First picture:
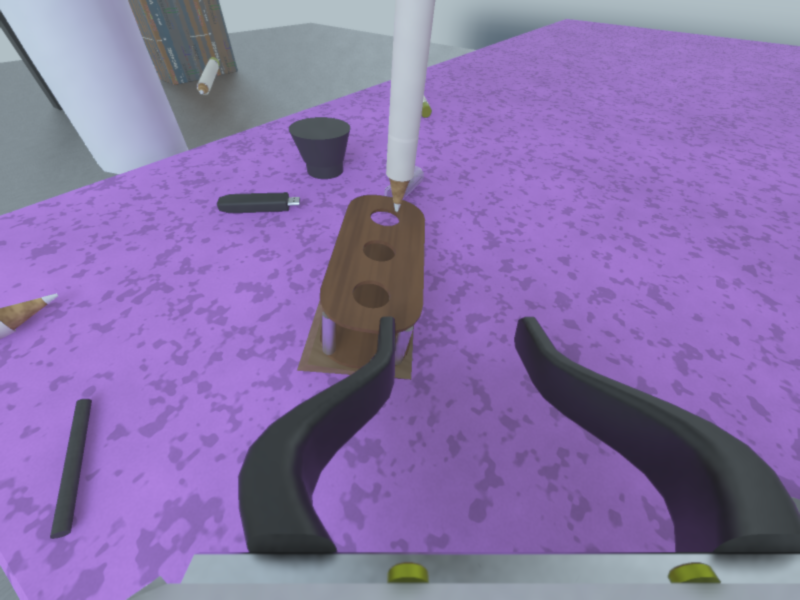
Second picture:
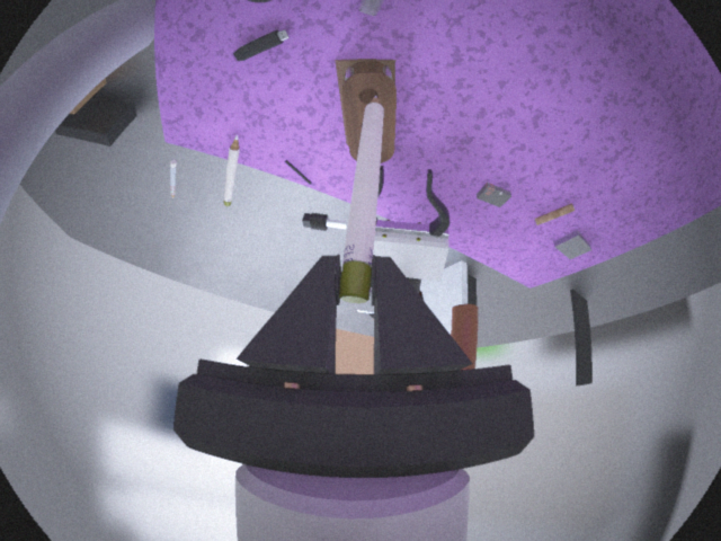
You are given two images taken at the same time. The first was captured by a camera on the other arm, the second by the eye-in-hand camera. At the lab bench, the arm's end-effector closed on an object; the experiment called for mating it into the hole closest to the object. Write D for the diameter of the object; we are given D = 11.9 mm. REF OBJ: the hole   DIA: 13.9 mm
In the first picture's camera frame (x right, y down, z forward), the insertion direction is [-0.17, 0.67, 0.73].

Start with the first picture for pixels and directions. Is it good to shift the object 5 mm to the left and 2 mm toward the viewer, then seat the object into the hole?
No. Swing the object's rear end 4.8 degrees to the right and 2.9 degrees away from the viewer, pivoting on its leading end. Then make that move, and guide it straight in.
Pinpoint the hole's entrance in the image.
(385, 216)
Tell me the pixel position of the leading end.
(396, 210)
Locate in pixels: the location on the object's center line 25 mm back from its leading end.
(401, 159)
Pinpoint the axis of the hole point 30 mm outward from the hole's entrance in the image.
(395, 154)
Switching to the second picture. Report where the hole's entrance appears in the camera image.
(368, 96)
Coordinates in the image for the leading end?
(375, 96)
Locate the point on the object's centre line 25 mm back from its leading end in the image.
(373, 115)
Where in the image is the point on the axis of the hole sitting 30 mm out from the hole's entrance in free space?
(369, 117)
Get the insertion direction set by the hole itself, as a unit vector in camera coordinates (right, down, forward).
[0.01, -0.91, 0.41]
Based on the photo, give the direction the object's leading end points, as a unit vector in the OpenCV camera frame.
[0.09, -0.93, 0.36]
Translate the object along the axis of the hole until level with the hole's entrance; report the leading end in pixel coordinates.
(375, 94)
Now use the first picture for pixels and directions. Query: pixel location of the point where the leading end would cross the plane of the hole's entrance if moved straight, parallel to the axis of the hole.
(395, 216)
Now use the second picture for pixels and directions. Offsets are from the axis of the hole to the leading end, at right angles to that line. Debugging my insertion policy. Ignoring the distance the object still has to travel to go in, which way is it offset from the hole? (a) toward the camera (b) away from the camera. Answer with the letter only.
a
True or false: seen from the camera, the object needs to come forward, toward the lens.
False
